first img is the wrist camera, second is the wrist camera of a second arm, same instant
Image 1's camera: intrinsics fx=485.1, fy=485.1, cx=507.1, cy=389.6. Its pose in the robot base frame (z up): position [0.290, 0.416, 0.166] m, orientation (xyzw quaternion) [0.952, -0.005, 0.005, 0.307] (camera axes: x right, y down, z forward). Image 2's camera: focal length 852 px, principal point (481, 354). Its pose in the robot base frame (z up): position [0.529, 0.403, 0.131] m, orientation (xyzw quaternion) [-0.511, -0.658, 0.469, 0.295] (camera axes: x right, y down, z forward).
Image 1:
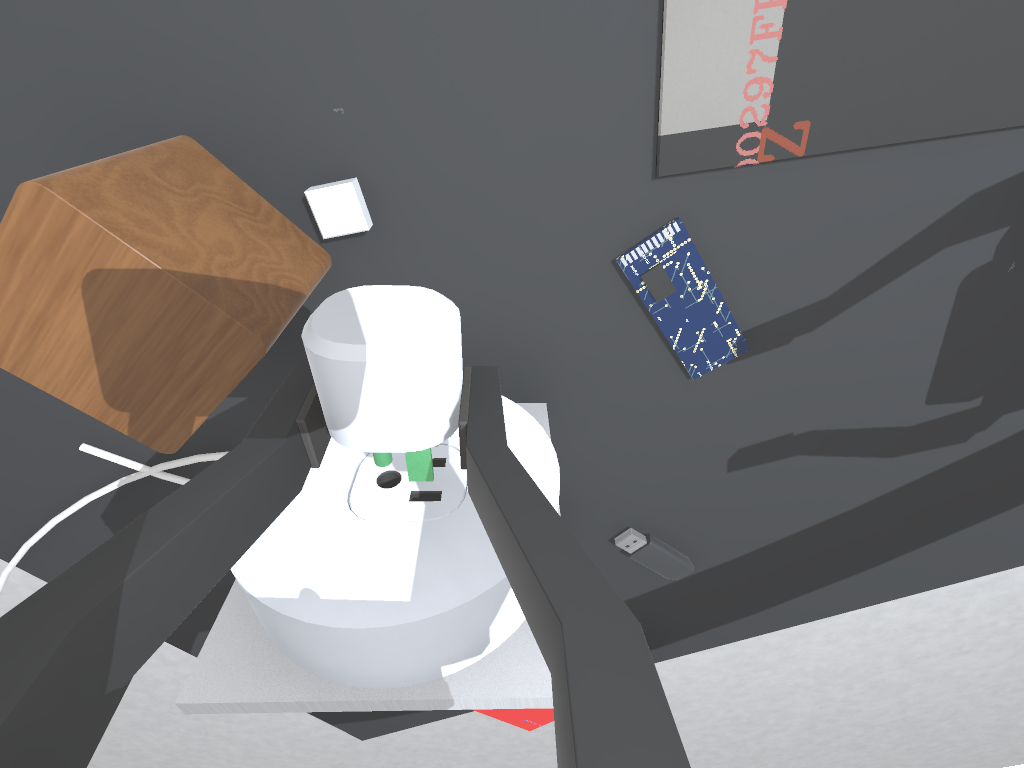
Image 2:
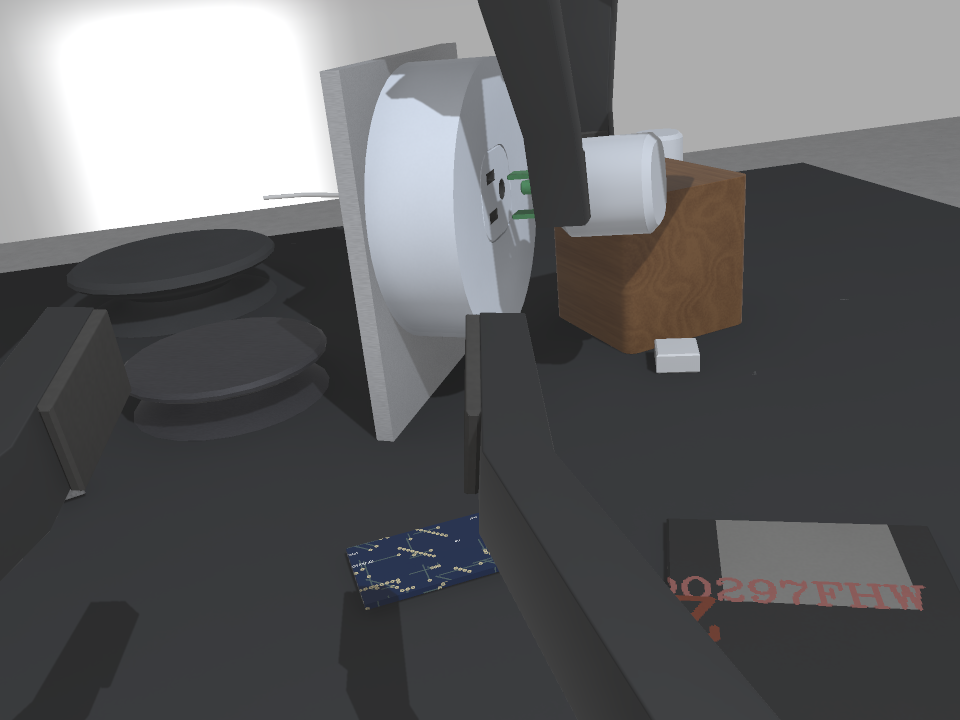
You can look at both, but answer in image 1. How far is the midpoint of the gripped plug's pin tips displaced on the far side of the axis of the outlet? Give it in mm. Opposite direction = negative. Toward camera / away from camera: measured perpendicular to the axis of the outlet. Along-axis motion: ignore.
0
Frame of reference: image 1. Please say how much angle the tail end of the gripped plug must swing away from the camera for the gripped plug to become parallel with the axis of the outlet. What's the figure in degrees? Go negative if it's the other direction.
3
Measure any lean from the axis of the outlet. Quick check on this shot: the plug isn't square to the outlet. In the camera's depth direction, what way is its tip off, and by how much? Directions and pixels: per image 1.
Away from the camera, 3°
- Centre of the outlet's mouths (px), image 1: (410, 479)
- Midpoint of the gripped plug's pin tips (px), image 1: (405, 461)
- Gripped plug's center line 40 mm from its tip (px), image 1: (386, 336)
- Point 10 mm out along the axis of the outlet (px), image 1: (405, 452)
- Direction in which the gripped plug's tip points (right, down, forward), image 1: [-0.03, 0.78, 0.63]
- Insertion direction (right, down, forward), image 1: [0.01, 0.81, 0.59]
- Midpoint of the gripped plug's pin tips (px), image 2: (516, 191)
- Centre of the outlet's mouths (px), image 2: (496, 193)
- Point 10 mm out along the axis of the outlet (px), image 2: (526, 192)
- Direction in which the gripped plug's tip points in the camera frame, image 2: [-0.93, 0.00, 0.36]
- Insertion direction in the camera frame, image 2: [-0.95, -0.04, 0.31]
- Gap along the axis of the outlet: 7 mm
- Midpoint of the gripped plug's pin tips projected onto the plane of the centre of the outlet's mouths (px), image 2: (497, 192)
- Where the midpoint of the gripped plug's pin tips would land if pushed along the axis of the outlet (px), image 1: (408, 479)
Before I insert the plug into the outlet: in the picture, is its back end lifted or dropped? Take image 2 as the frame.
Lifted
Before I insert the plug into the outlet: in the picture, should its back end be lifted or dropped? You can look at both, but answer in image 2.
Dropped
